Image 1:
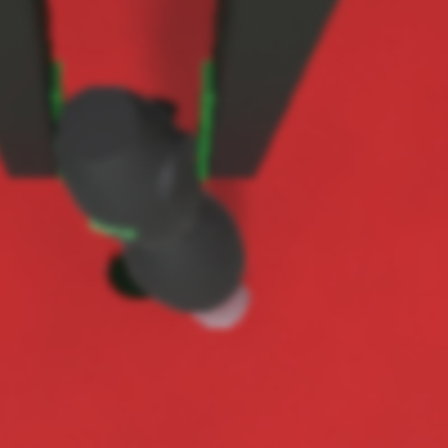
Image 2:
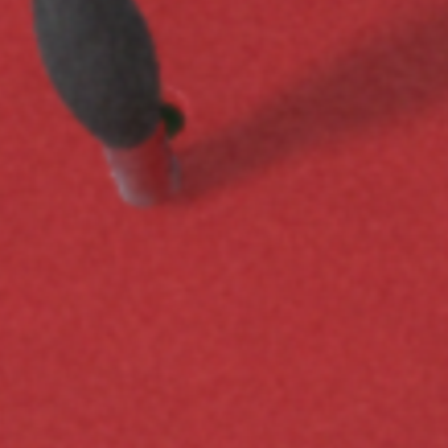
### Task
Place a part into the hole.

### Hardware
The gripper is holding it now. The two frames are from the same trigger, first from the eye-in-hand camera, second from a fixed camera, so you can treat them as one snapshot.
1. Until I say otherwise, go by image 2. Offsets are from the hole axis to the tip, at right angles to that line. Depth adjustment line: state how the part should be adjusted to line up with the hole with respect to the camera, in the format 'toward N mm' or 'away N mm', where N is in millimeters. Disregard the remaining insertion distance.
away 12 mm
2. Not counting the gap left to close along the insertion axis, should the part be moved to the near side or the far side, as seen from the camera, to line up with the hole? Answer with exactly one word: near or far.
far
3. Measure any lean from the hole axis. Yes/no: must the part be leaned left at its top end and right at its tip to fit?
no
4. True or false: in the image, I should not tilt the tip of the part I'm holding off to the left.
False
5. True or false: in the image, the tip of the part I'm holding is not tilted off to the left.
True
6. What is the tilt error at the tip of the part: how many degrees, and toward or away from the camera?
8° toward the camera
